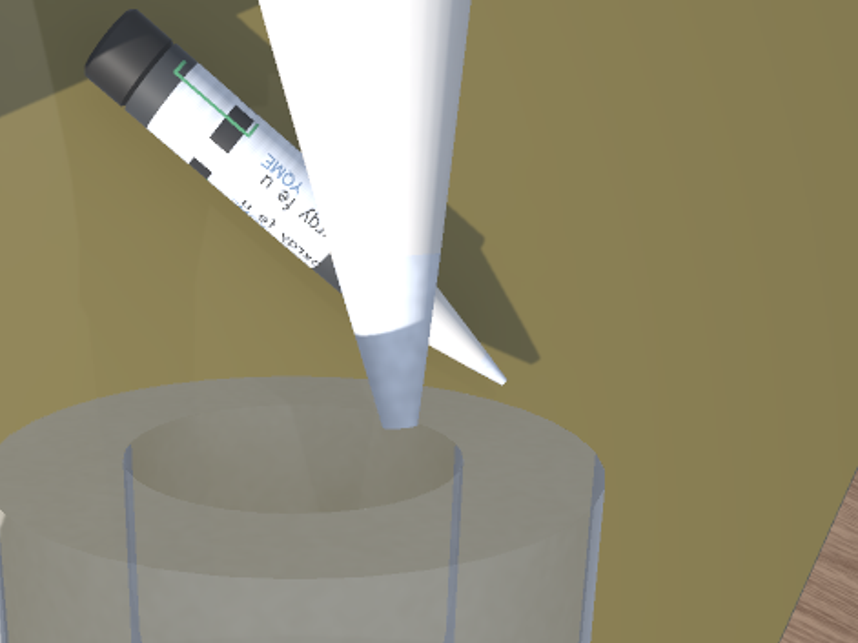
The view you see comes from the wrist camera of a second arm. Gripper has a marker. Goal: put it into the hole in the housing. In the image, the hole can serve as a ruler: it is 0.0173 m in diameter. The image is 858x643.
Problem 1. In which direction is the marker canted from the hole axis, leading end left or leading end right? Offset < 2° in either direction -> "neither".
Right
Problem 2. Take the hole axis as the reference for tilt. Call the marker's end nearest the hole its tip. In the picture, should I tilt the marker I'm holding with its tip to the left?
Yes
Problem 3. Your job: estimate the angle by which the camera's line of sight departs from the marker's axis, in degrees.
83°
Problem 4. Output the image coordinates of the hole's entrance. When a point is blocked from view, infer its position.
[292, 451]
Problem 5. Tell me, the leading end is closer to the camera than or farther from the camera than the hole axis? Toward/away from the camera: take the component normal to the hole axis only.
Closer
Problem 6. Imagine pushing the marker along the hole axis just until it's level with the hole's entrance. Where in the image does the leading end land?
[398, 480]
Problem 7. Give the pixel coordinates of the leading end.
[400, 426]
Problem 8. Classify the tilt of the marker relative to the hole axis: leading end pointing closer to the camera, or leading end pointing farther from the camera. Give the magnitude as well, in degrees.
Closer, 10°
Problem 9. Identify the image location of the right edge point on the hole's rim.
[462, 454]
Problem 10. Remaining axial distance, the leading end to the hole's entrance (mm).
3 mm
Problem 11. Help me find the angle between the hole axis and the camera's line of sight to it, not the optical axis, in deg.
72°
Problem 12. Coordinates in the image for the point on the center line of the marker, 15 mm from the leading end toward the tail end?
[374, 98]
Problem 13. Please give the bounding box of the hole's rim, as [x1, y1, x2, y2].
[123, 405, 462, 512]
